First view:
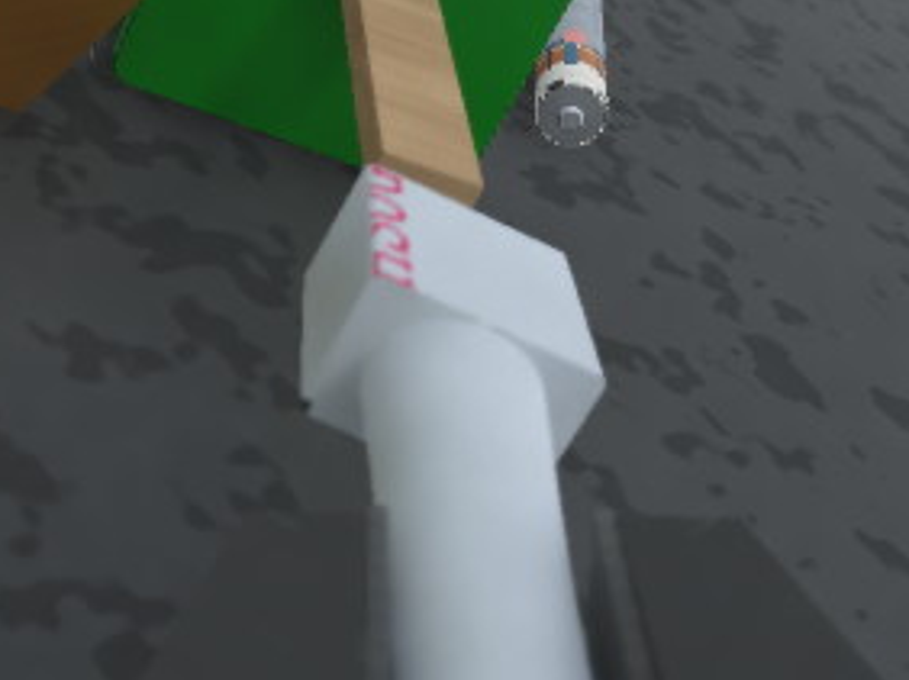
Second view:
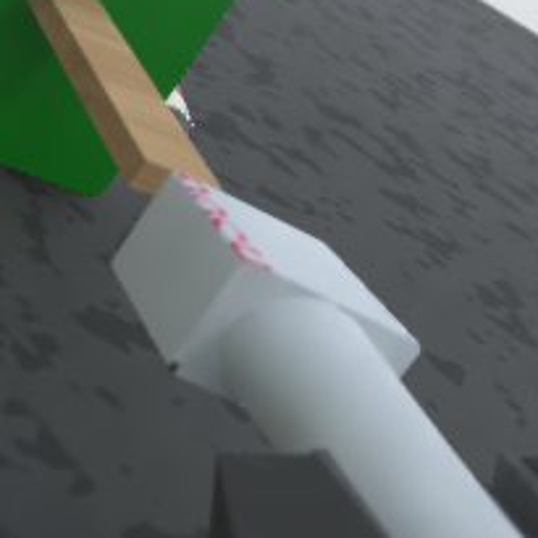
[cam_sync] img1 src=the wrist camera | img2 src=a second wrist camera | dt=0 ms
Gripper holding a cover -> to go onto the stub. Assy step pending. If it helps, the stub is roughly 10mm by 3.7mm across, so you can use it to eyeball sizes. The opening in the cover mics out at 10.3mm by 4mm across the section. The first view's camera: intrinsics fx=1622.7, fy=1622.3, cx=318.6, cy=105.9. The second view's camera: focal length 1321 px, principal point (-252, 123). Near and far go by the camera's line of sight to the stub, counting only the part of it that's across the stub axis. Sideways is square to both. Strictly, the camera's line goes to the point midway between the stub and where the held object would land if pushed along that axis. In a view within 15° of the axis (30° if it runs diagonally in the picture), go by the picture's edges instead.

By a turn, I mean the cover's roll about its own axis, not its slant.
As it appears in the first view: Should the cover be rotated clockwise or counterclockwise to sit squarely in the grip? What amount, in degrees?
Counterclockwise, 28 deg
